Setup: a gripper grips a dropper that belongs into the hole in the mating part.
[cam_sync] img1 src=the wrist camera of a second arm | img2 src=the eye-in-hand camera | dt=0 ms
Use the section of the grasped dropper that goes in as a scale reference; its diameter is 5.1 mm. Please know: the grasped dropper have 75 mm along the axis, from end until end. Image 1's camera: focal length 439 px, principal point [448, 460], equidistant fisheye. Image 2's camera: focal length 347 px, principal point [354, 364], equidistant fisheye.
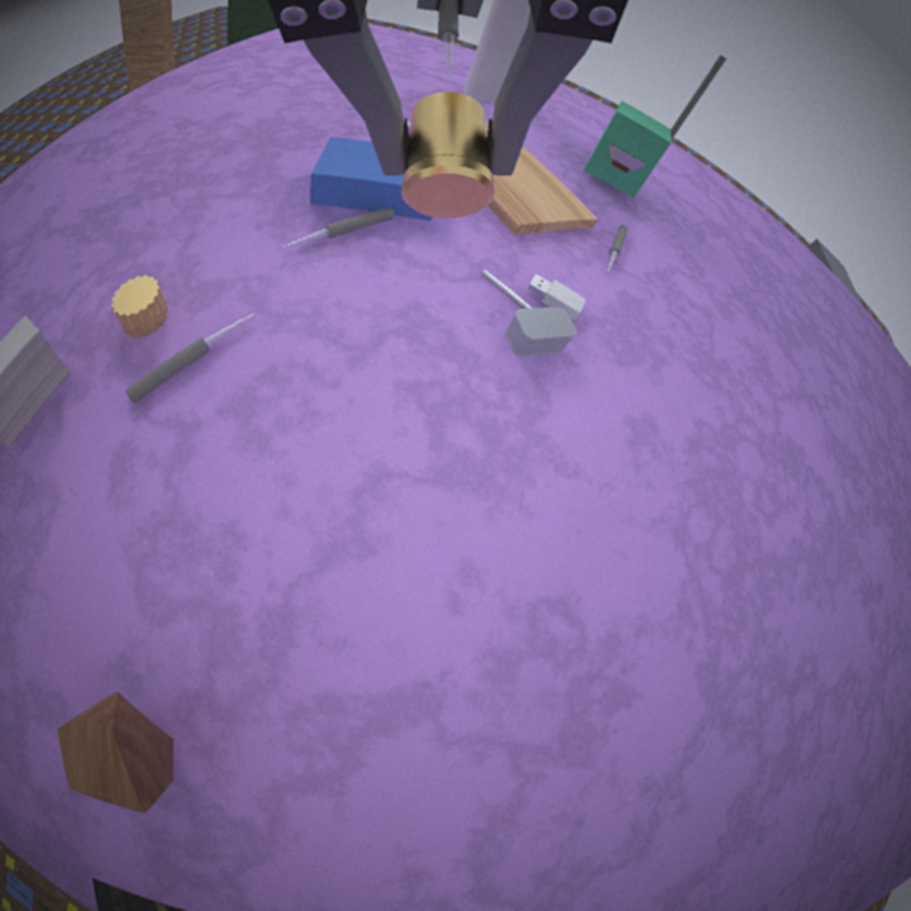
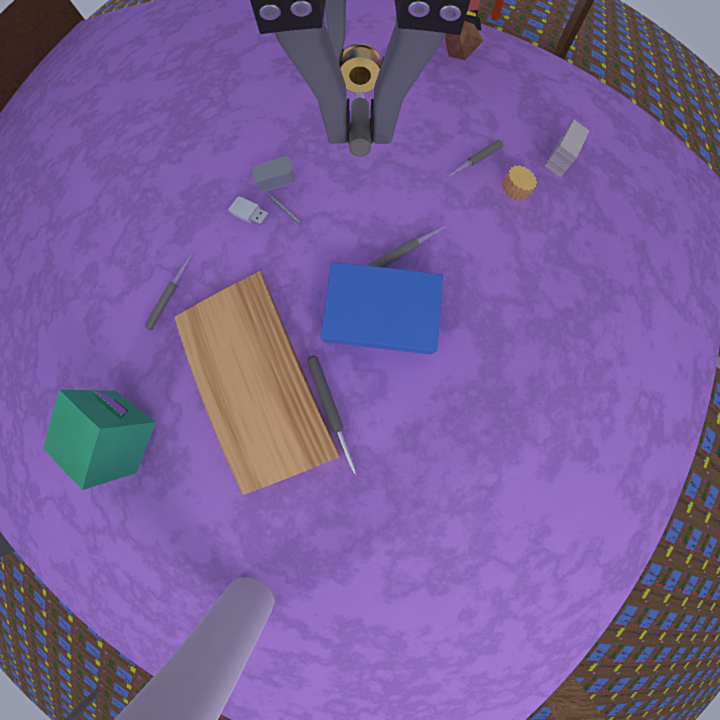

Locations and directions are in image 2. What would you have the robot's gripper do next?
It's lined up and straight, so push it straight in.
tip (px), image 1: [448, 74]
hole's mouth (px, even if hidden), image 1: [448, 116]
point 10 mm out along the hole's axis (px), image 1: [448, 98]
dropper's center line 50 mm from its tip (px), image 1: [448, 13]
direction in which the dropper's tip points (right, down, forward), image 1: [0.00, 1.00, -0.03]
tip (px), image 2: [360, 85]
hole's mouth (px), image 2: [360, 75]
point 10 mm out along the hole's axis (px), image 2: [360, 80]
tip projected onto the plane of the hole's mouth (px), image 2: [360, 73]
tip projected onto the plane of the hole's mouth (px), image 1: [448, 114]
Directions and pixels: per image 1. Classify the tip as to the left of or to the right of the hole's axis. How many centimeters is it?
right, 0.02 cm
